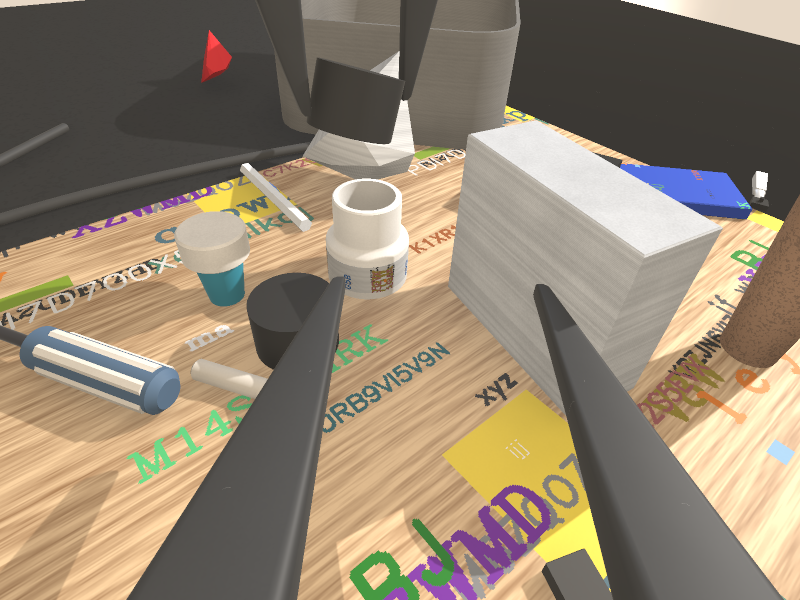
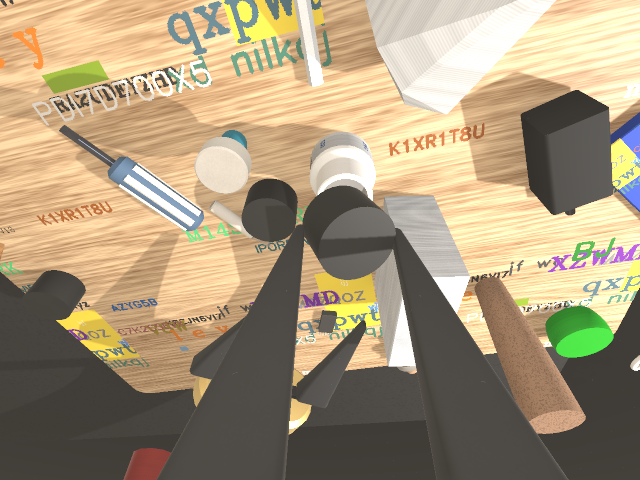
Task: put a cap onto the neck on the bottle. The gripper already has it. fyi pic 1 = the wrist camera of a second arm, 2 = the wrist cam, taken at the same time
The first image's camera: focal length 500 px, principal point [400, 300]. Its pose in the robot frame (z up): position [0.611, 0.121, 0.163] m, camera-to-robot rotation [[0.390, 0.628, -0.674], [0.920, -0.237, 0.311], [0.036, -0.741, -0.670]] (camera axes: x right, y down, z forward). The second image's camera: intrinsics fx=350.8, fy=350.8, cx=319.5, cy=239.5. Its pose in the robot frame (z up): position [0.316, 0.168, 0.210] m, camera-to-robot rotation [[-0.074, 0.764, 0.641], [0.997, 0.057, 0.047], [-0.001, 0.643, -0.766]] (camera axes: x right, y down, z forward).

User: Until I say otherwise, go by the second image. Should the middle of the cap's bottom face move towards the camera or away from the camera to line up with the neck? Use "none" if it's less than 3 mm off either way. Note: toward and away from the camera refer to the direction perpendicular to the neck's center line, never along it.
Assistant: Away
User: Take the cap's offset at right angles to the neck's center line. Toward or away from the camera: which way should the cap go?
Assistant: Away from the camera
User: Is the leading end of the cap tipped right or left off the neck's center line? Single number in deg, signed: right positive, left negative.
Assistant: -19
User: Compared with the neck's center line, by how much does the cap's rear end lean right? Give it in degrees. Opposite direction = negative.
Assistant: 19
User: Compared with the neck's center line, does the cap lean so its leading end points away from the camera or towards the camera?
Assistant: Away
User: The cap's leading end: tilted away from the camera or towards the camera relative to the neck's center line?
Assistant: Away
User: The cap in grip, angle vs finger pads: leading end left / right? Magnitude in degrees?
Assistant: 19° left
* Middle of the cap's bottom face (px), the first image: [349, 132]
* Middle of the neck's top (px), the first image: [367, 195]
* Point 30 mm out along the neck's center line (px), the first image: [366, 131]
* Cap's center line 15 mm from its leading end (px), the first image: [356, 94]
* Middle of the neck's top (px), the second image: [344, 199]
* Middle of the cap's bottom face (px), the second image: [337, 220]
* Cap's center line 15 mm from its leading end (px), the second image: [349, 234]
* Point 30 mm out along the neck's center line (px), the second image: [347, 233]
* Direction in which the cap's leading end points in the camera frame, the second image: [-0.32, -0.48, 0.82]
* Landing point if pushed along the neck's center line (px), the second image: [335, 189]
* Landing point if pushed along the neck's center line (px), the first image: [351, 191]
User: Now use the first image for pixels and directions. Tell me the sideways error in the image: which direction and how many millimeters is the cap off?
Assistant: Left, 7.2 mm
